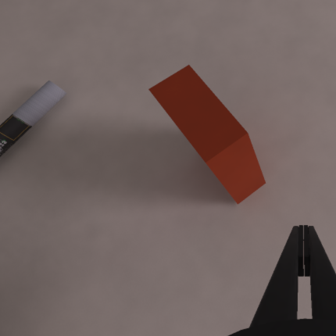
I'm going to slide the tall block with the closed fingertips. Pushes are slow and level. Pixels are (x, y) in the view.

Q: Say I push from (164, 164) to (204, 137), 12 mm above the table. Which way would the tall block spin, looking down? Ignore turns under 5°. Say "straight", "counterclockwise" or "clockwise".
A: clockwise
